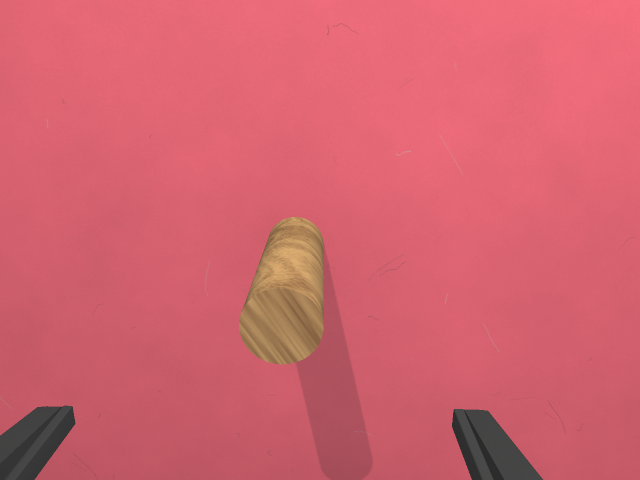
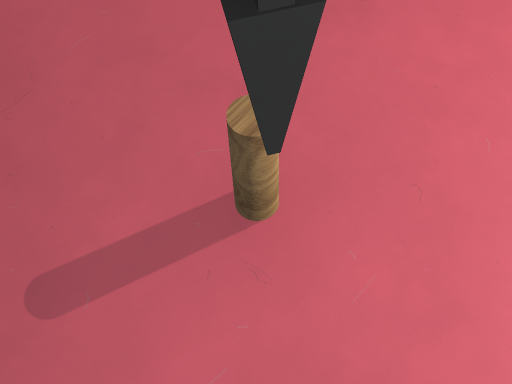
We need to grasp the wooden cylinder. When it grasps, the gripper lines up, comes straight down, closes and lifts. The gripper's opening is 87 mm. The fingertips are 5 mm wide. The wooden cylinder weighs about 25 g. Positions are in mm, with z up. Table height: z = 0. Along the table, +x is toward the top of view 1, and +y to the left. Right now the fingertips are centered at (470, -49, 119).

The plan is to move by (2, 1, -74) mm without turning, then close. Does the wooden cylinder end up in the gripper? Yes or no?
Yes

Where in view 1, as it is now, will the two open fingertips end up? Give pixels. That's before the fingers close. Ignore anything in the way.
(167, 283) and (401, 285)

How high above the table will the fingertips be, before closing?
45 mm
